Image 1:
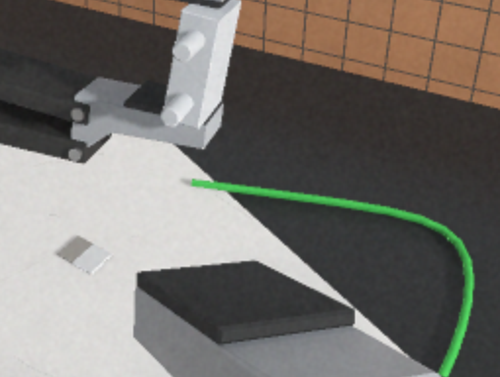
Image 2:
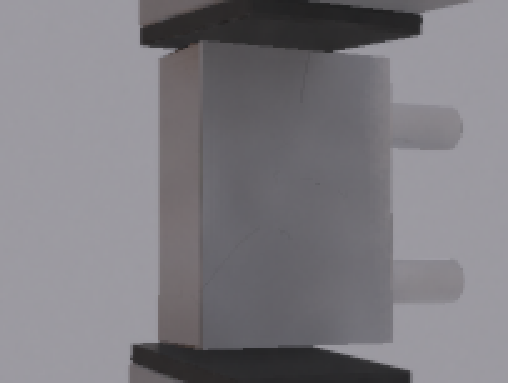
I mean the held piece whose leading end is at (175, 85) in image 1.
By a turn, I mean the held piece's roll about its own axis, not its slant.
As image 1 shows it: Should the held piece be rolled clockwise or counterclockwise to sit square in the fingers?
Counterclockwise

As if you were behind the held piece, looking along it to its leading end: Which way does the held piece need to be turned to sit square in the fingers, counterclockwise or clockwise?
Clockwise
